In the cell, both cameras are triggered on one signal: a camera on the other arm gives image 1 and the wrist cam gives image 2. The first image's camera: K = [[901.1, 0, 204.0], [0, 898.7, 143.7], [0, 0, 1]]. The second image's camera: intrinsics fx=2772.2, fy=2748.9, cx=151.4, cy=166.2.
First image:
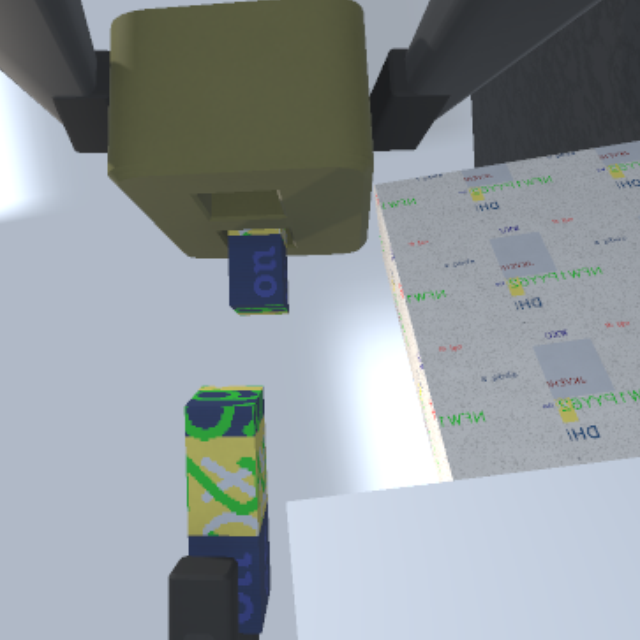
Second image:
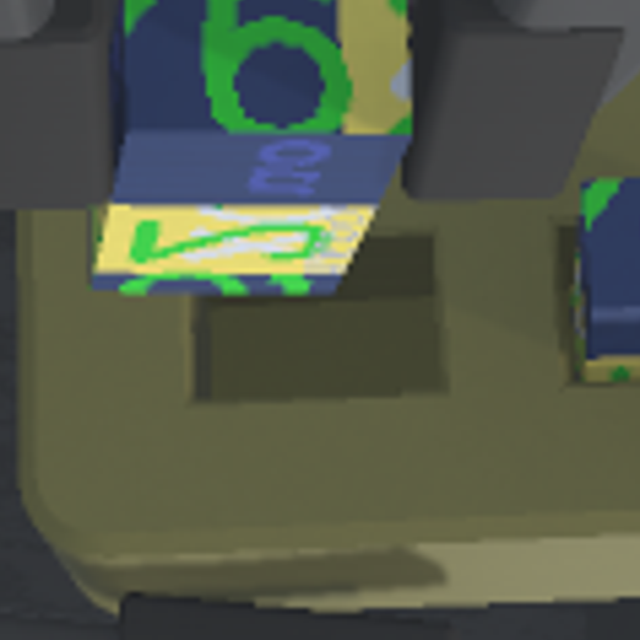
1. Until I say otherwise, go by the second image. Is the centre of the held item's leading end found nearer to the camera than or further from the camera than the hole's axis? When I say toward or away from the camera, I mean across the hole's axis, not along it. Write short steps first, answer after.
The second image: tip at (210, 222), hole at (313, 314)
The first image: tip at (226, 395), hole at (241, 206)
Let g be the gap along the axis, d the offset away from the second image's camera, and s the offset to the right in the second image
s ≈ -5.0 mm
In the second image it looks 6.8 mm out along the axis: 0.3 g + 0.95 d + 0.04 s = 6.8
In the first image it looks 25.7 mm out along the axis: 0.97 g - 0.07 d + 0.22 s = 25.7
Solving: g = 27.5 mm, d = -1.3 mm
=> Nearer
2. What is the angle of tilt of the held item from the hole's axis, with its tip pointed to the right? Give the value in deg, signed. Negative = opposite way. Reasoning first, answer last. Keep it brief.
Tip at (210, 222)
20 mm back along its center line: (250, 105)
If it were straight, that would be at (174, 104)
The difference has a component of 73.0 px to the right
At about 18.41 px/mm, that's 73.0 / 18.41 = 4.0 mm
Its back end leans asin(4.0 / 20) = 12° that way, so its tip points to the left
=> -12
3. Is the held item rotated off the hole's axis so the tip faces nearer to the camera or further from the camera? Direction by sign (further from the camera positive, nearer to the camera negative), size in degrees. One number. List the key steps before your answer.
Tip at (210, 222)
20 mm back along its center line: (250, 105)
If it were straight, that would be at (174, 104)
The difference has a component of 17.5 px nearer to the camera
At about 16.92 px/mm, that's 17.5 / 16.92 = 1.0 mm
Its back end leans asin(1.0 / 20) = 3° that way, so its tip points further from the camera
=> 3
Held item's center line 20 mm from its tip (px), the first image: (231, 547)
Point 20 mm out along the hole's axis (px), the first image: (244, 342)
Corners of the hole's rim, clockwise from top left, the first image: (194, 194), (275, 191), (284, 217), (211, 220)
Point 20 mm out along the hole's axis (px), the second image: (292, 223)
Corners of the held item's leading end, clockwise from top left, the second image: (88, 153), (327, 155), (333, 293), (90, 291)
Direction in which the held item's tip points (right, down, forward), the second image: [-0.09, 0.34, 0.94]
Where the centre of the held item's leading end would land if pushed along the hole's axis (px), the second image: (248, 348)
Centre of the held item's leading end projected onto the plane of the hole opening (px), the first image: (222, 200)
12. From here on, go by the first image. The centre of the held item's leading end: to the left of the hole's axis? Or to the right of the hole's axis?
Left
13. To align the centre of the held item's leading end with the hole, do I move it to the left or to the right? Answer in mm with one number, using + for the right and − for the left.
2.7
